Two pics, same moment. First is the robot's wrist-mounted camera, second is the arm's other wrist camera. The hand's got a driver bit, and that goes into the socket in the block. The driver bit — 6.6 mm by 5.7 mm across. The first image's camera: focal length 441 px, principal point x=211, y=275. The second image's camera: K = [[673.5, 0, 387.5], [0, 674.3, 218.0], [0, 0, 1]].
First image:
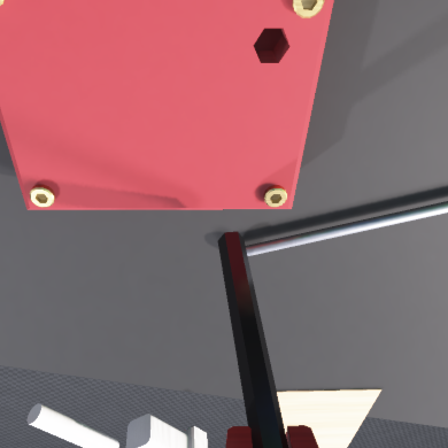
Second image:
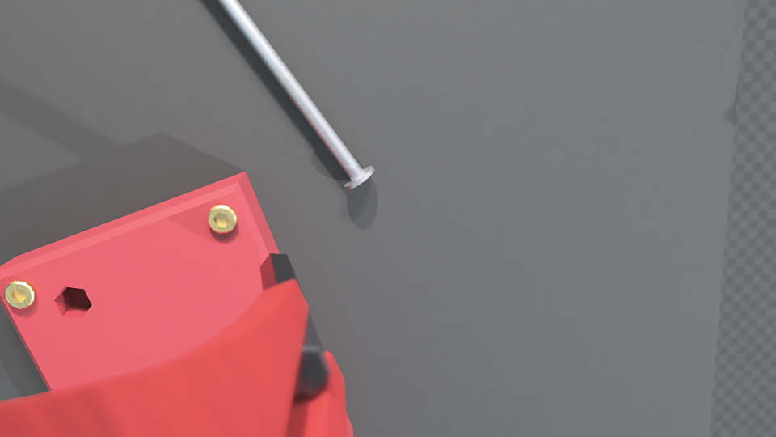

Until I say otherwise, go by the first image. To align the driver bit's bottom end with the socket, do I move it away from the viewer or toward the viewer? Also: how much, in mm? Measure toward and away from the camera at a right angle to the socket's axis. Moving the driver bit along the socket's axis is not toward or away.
38.3 mm toward
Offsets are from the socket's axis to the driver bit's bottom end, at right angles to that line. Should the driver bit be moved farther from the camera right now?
No
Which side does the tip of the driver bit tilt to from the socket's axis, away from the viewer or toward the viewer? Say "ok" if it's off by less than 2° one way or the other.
toward
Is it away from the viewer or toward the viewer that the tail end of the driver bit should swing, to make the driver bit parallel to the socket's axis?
toward
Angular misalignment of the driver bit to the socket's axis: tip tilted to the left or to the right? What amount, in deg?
0.8° left
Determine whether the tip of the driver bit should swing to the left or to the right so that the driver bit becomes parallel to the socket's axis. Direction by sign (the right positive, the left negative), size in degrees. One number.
0.8
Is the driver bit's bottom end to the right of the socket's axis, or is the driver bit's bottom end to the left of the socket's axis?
left
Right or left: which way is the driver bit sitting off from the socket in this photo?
left
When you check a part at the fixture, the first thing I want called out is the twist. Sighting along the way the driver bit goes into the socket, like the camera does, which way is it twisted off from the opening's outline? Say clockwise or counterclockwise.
counterclockwise
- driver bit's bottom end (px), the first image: x=230, y=238
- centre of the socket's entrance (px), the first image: x=271, y=46
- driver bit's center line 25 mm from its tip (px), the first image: x=246, y=323
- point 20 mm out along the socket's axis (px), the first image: x=290, y=84
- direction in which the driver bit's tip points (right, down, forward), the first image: [-0.11, -0.78, 0.61]
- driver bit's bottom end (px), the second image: x=276, y=267
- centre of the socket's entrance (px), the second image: x=73, y=302
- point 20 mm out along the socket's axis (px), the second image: x=32, y=342
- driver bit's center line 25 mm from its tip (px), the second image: x=284, y=298
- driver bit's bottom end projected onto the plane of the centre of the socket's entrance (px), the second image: x=279, y=255
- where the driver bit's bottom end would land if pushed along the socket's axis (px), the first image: x=227, y=218
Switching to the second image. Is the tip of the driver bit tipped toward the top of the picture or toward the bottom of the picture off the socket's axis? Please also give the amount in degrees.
5.8° down
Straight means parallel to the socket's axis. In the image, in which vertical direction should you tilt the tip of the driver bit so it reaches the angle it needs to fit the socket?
Up
